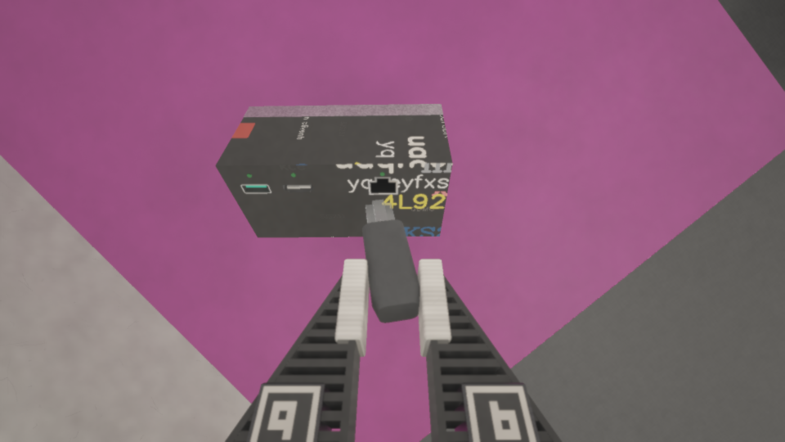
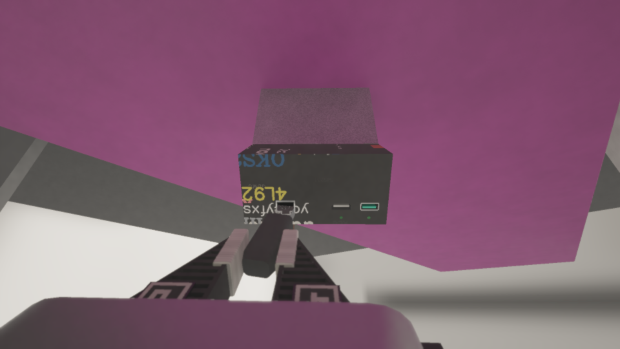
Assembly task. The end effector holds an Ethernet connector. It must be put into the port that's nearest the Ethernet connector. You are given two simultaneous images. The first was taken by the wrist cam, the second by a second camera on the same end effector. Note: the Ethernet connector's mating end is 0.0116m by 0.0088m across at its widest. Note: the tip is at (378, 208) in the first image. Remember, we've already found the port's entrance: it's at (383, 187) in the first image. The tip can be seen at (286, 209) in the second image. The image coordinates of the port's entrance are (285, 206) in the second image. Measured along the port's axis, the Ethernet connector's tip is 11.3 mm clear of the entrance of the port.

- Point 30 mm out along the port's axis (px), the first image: (381, 238)
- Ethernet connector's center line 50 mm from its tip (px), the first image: (397, 304)
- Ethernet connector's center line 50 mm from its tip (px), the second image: (258, 263)
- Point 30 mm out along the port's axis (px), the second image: (279, 227)
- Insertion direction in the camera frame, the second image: [0.02, -0.30, 0.96]
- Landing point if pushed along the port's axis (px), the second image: (288, 203)
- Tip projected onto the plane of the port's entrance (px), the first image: (379, 191)
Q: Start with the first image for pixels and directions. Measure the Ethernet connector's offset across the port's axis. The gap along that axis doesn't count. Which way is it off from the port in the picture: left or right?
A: Left
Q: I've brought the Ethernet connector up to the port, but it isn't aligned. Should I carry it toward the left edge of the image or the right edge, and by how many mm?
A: The right edge, 1.9 mm
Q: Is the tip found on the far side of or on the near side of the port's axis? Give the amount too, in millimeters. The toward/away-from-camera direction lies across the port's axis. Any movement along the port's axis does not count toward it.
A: Far side, 2.8 mm
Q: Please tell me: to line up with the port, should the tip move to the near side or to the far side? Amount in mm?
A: Near side, 2.8 mm
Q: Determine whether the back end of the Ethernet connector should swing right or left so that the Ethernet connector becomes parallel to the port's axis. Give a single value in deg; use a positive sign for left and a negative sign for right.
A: 9
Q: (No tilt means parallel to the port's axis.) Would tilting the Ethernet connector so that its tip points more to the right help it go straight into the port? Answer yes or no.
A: yes
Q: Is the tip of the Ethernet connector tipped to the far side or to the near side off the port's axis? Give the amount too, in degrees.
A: Far side, 7°
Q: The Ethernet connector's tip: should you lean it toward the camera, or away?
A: toward
